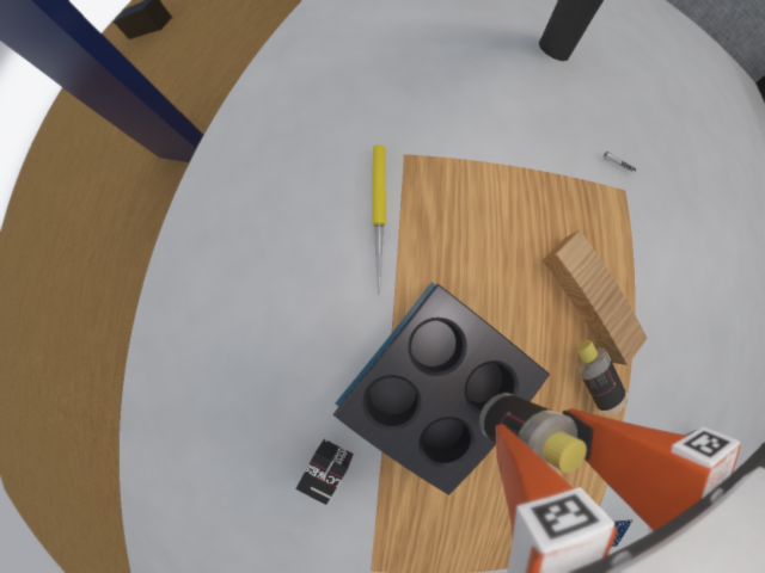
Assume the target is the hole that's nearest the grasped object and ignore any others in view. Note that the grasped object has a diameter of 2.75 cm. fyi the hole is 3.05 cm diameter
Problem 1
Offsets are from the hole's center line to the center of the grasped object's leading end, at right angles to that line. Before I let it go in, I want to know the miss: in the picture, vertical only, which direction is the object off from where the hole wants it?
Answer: Down
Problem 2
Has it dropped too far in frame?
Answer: Yes
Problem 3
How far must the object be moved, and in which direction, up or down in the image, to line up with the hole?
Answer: 12.9 mm up
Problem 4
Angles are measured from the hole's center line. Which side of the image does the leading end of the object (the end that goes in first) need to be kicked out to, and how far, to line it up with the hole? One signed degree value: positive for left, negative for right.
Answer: -8.5°
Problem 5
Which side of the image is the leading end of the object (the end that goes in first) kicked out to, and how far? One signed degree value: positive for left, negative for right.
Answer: 8.5°
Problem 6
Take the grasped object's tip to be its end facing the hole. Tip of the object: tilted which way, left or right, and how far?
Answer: 8.5° to the left
